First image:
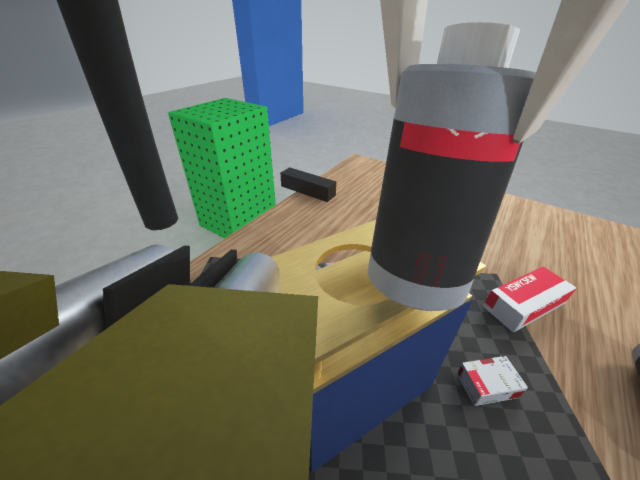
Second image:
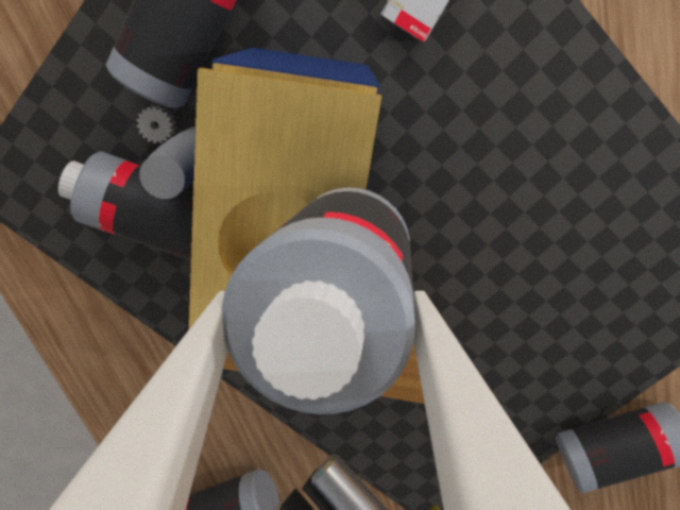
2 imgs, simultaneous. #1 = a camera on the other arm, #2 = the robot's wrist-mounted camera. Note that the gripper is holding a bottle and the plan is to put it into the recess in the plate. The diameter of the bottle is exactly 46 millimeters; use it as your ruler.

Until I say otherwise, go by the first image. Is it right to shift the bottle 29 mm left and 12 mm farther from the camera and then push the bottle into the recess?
No. Tilt the bottle's rear end 12.1 degrees closer to the camera, pivoting on its leading end. Then make that move, and guide it straight in.

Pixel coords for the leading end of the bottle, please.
(415, 281)

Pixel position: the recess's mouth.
(357, 271)

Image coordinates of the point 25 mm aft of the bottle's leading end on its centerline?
(427, 234)

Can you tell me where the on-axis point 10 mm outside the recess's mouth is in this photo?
(359, 257)

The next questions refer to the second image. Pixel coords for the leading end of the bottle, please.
(350, 246)

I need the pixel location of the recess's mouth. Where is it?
(275, 247)

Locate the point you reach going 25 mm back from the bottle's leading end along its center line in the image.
(343, 261)

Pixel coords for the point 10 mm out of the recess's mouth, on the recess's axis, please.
(272, 257)

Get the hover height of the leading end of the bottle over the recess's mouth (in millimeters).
13

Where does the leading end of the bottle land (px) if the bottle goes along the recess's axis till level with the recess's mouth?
(350, 233)

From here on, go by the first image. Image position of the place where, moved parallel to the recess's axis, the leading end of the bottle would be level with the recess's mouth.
(409, 300)
